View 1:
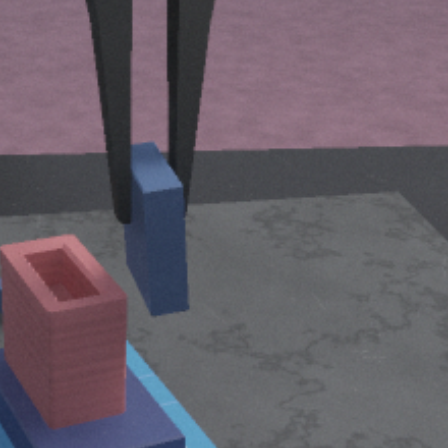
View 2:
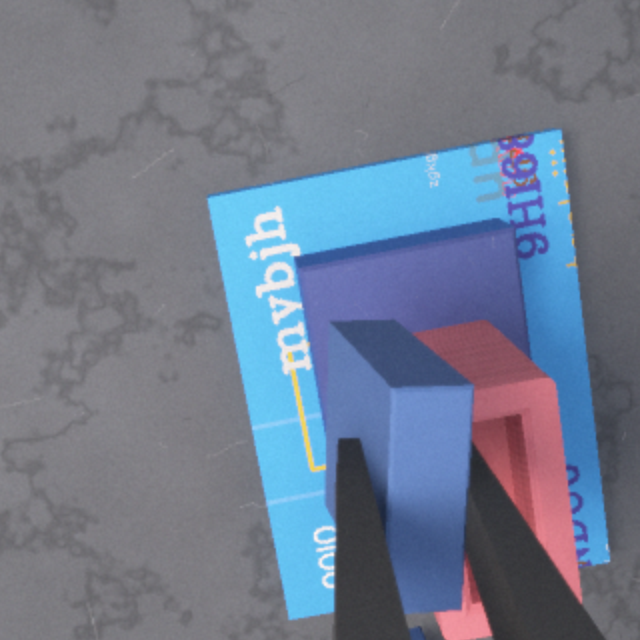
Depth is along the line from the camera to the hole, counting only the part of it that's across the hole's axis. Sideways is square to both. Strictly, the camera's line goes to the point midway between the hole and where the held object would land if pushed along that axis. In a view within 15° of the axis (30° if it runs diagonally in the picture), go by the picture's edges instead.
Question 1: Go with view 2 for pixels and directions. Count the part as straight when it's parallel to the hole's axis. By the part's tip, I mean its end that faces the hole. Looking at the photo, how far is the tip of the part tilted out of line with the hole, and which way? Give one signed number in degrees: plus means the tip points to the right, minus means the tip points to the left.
-5°
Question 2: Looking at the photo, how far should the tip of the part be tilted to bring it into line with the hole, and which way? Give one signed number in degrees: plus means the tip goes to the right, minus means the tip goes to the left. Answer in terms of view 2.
5°
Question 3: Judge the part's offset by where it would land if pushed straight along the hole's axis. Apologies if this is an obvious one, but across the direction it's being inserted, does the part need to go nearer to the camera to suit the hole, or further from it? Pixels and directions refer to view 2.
further
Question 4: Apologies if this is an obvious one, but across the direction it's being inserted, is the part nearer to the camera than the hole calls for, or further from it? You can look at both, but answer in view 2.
nearer
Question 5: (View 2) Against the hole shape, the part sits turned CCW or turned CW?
CW
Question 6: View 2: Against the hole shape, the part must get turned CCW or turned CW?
CCW
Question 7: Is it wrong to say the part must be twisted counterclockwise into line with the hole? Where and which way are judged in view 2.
No
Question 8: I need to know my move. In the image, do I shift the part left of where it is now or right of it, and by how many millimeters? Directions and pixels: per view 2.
Right of it, 11.4 mm
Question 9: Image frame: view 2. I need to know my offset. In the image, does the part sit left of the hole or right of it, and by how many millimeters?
Left of it, 11.4 mm
